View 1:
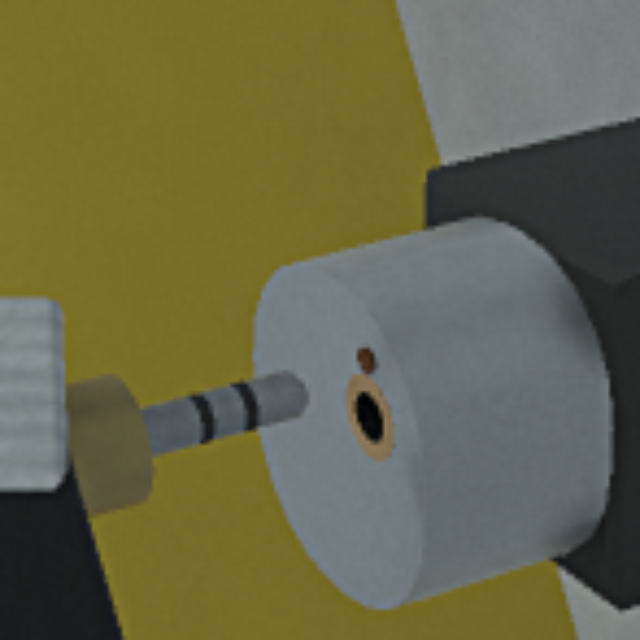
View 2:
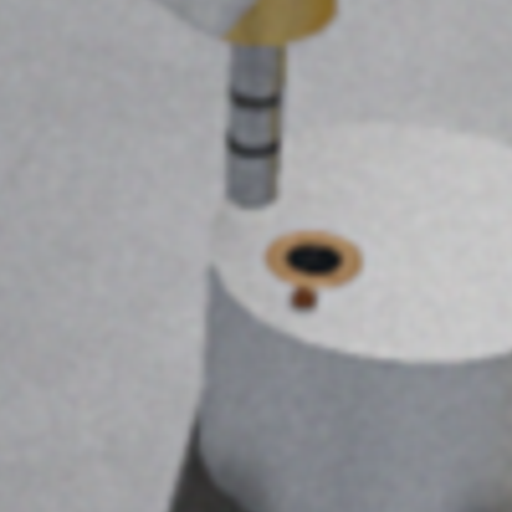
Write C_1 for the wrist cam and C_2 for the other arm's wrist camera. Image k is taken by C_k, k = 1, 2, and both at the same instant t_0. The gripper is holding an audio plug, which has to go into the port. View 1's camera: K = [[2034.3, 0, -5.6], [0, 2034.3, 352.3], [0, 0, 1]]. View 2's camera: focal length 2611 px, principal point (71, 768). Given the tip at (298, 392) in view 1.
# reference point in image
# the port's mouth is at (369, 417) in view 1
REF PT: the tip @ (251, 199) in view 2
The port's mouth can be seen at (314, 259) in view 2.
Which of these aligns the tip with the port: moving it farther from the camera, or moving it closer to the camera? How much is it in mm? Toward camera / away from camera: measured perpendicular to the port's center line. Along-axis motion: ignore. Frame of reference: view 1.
farther, 6 mm
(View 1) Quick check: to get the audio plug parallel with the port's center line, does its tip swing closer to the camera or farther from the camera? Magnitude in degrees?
closer, 2 deg
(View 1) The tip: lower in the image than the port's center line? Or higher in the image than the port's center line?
higher
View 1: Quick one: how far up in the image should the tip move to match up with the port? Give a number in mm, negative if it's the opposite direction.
-3
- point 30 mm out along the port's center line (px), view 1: (3, 521)
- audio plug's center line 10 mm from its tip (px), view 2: (257, 62)
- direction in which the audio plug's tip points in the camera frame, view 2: [0.01, 0.68, 0.73]
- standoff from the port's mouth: 8 mm
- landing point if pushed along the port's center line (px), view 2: (243, 303)
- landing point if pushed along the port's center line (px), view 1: (396, 365)
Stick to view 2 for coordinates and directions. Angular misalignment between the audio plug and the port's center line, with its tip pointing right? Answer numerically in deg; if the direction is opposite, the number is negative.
1
